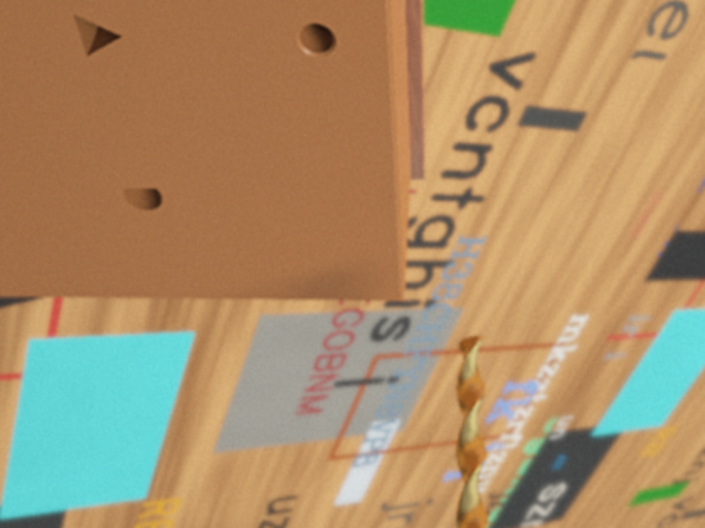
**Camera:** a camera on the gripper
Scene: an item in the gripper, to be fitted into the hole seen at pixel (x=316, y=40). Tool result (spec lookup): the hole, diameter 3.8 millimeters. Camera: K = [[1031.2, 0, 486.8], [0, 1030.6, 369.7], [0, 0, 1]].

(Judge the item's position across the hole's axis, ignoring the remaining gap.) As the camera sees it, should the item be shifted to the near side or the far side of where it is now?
the near side
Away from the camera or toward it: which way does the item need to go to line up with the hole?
toward
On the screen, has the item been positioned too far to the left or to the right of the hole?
It has been positioned too far to the right.
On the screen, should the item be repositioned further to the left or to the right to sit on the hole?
It should be repositioned further to the left.
